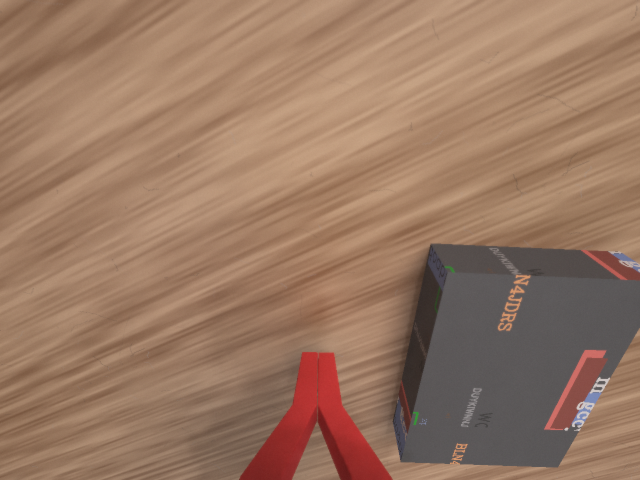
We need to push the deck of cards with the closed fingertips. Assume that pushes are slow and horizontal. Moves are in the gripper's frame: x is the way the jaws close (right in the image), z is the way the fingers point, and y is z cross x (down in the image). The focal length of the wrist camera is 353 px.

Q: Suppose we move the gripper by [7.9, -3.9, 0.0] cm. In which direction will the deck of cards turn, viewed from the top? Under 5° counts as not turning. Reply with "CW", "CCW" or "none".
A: CW

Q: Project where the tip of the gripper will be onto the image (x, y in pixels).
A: [553, 277]

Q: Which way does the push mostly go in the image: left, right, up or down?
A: right
